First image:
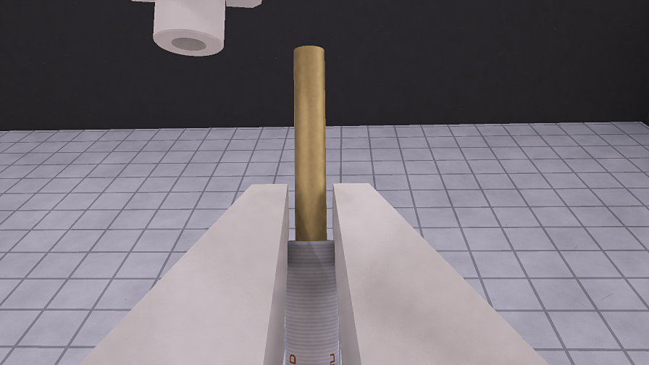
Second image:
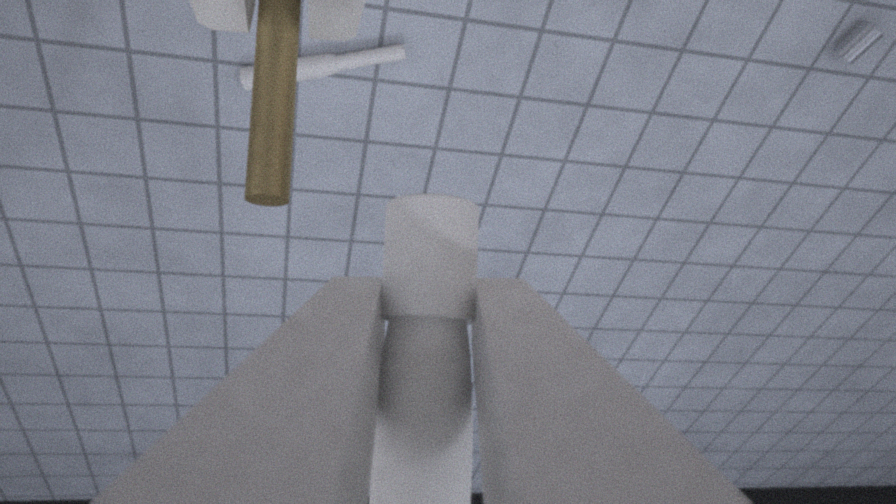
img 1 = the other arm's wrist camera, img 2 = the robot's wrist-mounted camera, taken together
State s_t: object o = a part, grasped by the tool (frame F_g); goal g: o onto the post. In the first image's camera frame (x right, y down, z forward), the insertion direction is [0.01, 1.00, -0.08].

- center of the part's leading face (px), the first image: [189, 44]
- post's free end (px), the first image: [309, 51]
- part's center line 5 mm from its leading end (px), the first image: [190, 18]
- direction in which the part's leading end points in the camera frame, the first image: [-0.01, 0.99, -0.11]
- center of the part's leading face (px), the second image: [432, 205]
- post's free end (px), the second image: [266, 200]
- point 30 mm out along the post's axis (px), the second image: [252, 426]
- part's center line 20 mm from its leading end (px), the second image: [426, 352]
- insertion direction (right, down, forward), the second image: [0.01, -0.98, 0.21]
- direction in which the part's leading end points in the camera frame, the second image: [0.04, -0.98, 0.20]
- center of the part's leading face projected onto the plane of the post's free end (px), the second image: [432, 203]
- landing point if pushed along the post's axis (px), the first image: [188, 46]

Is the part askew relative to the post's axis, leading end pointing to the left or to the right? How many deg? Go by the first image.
2 degrees left
